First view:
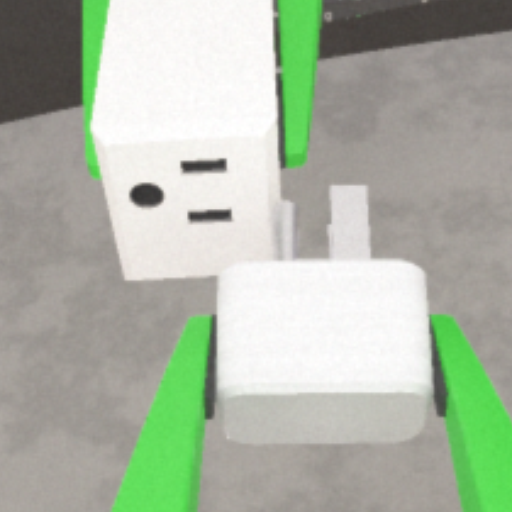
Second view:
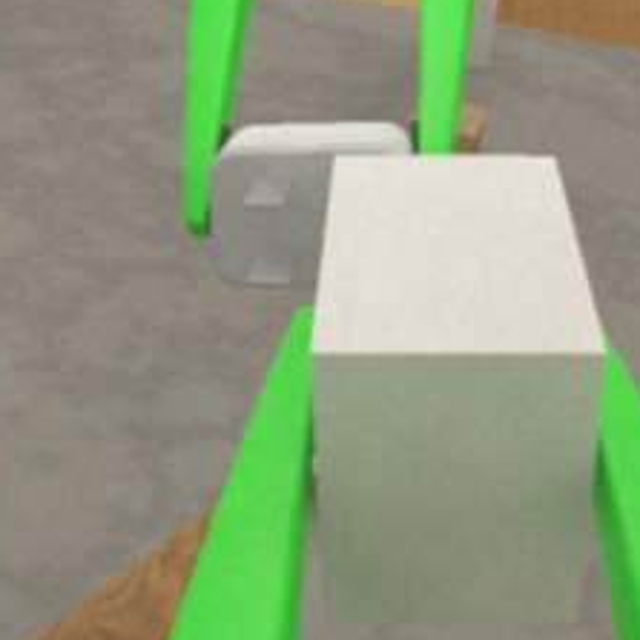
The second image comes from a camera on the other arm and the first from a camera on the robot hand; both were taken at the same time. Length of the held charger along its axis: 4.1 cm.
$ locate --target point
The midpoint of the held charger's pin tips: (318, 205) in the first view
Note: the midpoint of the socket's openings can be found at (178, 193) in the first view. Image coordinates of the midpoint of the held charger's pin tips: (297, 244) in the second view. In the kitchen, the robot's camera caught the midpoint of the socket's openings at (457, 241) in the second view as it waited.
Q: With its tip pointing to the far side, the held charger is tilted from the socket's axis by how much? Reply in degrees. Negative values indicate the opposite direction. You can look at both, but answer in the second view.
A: -12
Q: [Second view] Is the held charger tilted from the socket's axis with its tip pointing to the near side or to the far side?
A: near side
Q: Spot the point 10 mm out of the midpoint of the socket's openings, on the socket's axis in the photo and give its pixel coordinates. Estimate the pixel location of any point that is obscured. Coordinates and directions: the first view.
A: (177, 233)
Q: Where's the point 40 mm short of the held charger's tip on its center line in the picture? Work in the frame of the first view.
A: (323, 412)
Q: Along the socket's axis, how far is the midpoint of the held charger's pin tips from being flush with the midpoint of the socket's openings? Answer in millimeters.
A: 3.0 mm
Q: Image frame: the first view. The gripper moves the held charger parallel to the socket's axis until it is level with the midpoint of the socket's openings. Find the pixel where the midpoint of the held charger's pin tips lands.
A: (317, 194)
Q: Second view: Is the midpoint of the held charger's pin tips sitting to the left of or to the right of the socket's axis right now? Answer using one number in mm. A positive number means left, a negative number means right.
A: 25.0
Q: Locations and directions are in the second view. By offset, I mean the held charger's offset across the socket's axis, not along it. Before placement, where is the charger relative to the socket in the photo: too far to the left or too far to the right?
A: It's too far to the left.
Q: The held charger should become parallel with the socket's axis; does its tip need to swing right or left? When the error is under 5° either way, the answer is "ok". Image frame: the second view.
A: ok
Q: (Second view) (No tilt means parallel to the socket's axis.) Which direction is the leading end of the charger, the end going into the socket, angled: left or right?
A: left
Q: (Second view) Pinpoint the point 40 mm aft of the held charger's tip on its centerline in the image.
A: (320, 190)
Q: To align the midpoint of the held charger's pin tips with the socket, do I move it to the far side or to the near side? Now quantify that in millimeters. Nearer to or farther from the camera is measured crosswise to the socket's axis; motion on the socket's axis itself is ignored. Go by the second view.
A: near side, 3.2 mm
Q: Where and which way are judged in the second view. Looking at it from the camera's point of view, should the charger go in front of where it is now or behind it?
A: front
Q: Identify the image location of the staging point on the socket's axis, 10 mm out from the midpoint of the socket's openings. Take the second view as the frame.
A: (455, 214)
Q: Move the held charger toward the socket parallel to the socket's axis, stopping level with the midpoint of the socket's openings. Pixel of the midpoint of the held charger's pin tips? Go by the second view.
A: (295, 253)
